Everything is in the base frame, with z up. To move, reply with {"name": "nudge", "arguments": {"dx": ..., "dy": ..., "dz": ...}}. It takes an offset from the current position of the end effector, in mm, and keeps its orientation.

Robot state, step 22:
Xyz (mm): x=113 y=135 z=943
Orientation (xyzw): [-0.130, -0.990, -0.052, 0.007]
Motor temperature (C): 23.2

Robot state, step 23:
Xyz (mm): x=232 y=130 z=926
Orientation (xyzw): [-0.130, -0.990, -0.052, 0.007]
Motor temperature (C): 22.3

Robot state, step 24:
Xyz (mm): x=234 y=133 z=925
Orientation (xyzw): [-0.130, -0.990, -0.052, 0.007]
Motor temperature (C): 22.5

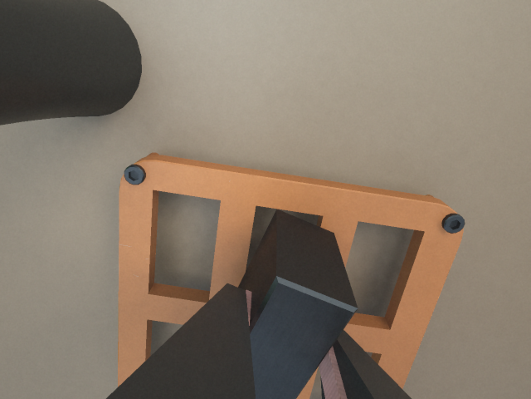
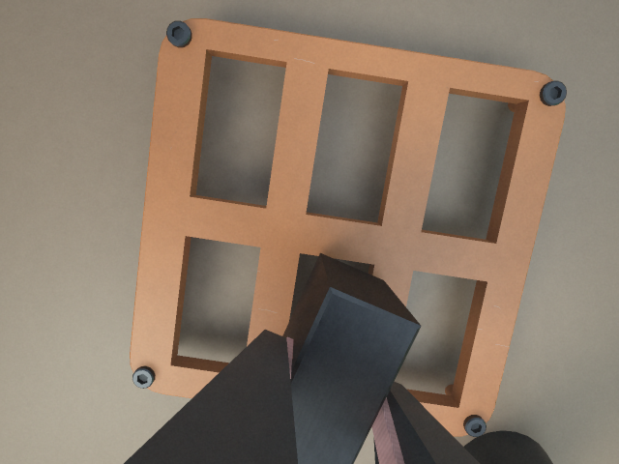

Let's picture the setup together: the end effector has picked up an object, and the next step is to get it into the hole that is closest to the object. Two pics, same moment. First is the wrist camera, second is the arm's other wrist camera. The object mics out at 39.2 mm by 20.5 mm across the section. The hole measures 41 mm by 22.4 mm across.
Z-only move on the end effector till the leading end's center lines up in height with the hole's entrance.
{"name": "nudge", "arguments": {"dx": 0, "dy": 0, "dz": -1}}
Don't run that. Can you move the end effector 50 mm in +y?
{"name": "nudge", "arguments": {"dx": 0, "dy": 50, "dz": 0}}
